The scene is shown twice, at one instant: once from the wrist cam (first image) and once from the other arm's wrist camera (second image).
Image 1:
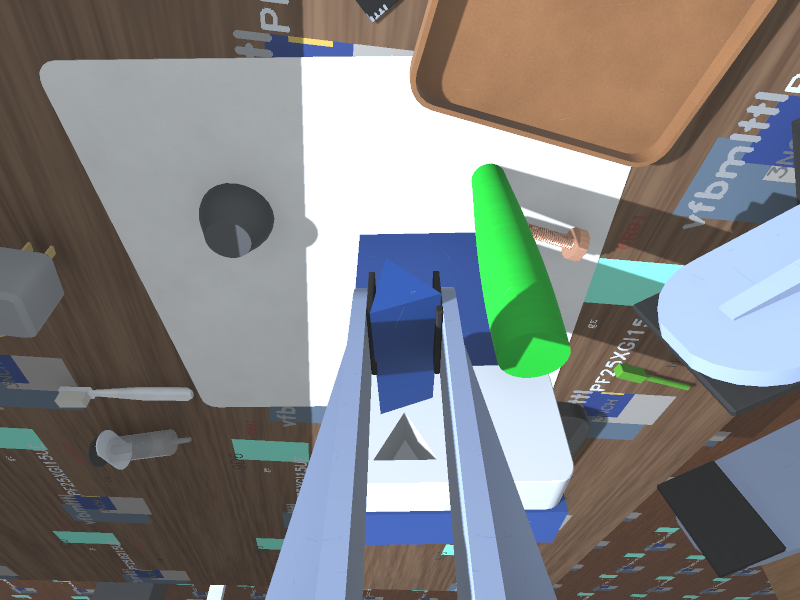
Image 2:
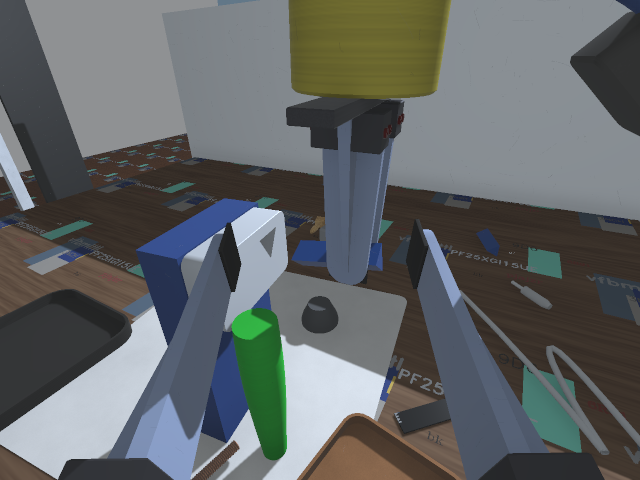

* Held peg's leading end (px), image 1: [401, 392]
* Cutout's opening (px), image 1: [405, 443]
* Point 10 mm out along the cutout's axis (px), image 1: [404, 428]
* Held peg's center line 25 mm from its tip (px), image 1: [400, 352]
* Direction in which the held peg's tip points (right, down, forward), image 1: [0.01, 0.61, 0.79]
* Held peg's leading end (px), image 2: [298, 255]
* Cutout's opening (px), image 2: [269, 241]
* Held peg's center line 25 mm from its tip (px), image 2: [333, 257]
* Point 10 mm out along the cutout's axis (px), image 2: [282, 244]
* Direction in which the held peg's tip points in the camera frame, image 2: [-0.91, -0.03, 0.40]
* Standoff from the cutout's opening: 21.2 mm
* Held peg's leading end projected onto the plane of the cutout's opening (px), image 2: [270, 250]
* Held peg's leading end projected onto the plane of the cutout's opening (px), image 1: [402, 426]
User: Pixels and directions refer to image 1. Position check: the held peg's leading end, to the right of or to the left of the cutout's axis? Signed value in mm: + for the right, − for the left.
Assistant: -0.7
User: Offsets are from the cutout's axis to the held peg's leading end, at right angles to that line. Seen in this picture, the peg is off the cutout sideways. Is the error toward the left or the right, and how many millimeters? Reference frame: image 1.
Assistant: Toward the left, 0.7 mm
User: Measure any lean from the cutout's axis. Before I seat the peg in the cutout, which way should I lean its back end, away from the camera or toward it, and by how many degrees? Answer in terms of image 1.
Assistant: Away from the camera, by 7.8 degrees.
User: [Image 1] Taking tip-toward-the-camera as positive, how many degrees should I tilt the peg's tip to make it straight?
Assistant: 7.8 degrees
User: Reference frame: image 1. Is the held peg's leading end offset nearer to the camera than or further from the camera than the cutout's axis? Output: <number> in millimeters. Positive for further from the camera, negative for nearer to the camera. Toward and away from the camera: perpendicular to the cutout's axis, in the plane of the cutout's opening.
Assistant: 6.8
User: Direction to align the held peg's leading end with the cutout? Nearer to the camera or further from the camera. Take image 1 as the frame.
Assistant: Nearer
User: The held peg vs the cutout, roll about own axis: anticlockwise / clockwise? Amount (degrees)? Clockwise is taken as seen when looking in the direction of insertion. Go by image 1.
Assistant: 18.2° anticlockwise
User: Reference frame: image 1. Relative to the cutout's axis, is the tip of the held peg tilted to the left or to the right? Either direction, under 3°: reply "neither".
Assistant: neither
